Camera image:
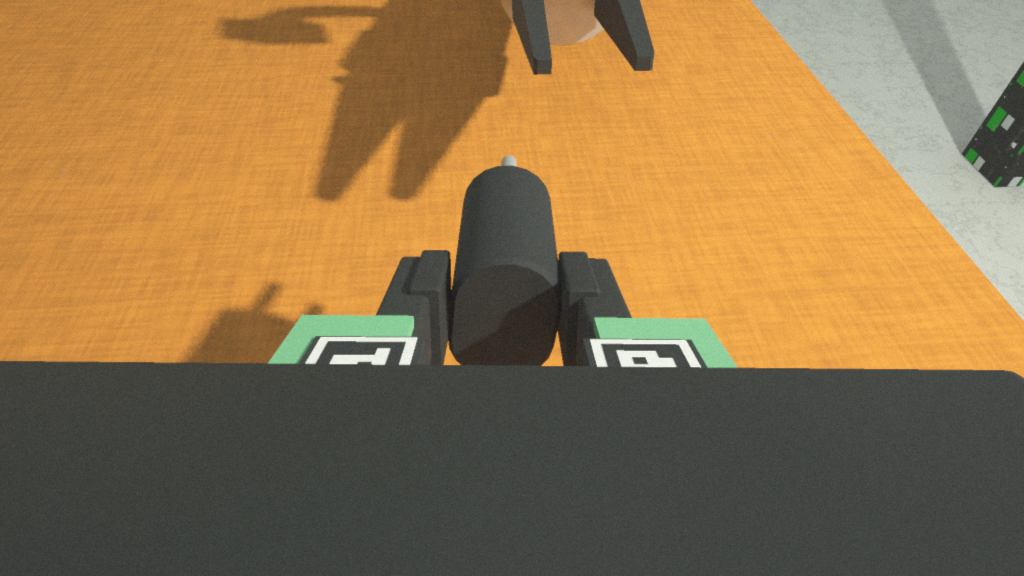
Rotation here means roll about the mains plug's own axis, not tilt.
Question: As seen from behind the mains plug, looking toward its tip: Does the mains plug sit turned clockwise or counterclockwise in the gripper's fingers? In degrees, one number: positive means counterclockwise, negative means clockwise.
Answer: -6
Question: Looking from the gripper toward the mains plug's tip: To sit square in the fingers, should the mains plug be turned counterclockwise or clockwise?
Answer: Counterclockwise
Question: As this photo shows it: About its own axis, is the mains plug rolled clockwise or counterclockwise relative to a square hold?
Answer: Clockwise
